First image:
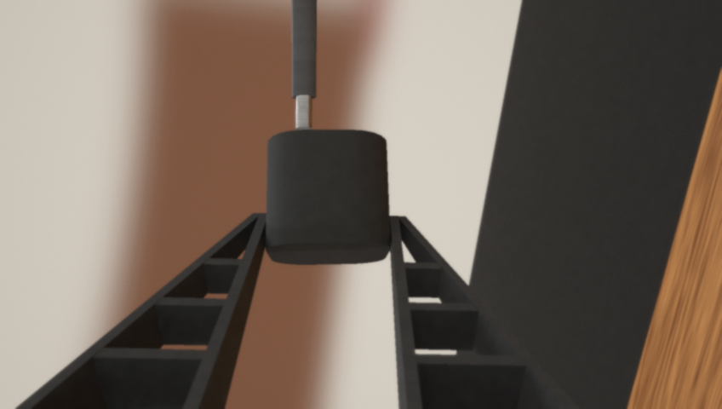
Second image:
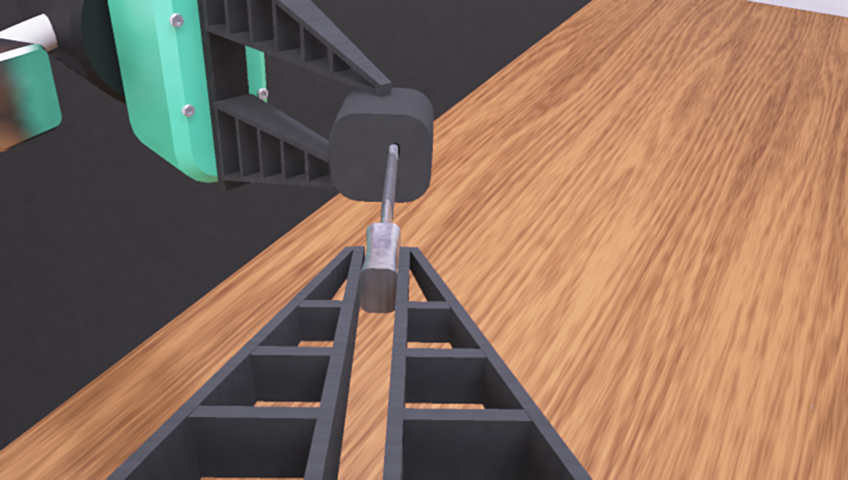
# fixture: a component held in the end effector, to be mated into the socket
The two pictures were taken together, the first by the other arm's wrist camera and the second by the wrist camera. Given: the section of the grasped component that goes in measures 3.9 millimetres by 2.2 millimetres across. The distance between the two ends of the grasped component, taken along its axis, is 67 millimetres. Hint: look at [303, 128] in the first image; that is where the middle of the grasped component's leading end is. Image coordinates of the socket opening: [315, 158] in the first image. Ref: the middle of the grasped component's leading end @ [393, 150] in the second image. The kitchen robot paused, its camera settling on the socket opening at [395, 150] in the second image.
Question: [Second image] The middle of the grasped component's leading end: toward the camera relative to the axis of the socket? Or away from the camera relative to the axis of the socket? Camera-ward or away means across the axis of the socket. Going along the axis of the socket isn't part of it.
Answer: toward
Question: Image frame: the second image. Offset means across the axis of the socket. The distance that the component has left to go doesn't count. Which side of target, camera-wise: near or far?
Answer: Near.
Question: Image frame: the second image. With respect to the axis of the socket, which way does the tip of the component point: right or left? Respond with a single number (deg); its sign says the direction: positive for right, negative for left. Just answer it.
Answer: -2
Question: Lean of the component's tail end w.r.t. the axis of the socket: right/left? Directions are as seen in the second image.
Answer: right
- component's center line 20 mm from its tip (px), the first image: [304, 57]
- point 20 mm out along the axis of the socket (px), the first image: [315, 83]
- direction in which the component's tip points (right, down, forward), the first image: [0.03, 0.96, -0.29]
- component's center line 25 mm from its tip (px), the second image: [389, 190]
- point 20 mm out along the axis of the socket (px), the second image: [389, 179]
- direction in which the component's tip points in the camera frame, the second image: [0.00, -0.49, 0.87]
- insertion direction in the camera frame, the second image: [0.04, -0.49, 0.87]
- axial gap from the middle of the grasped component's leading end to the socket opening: 7.9 mm
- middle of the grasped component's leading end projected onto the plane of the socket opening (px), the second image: [395, 140]
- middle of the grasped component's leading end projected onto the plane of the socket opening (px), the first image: [303, 159]
